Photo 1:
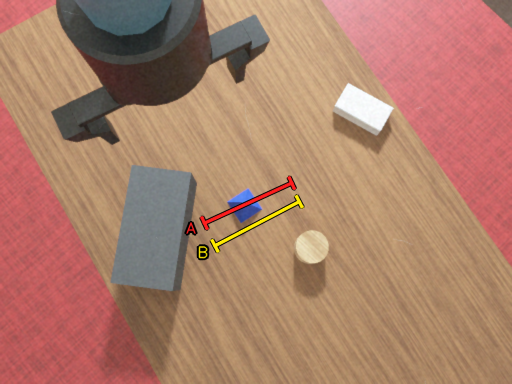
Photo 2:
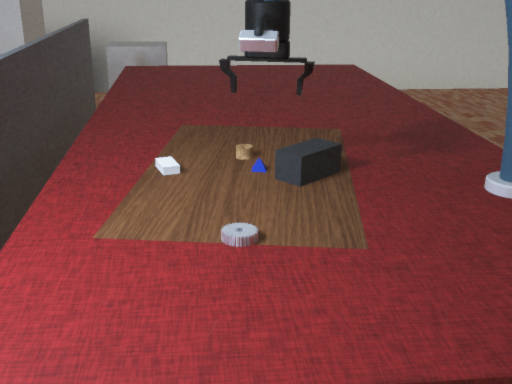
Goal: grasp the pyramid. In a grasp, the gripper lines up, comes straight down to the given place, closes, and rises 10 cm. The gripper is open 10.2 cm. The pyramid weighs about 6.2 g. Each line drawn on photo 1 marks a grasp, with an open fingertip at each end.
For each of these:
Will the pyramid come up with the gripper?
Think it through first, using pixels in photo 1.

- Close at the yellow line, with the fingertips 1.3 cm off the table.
Open fingertips: (214, 245) and (299, 201)
Way in: clear.
Between the pads: nothing. They close 0.9 cm to the side of it.
Answer: No.
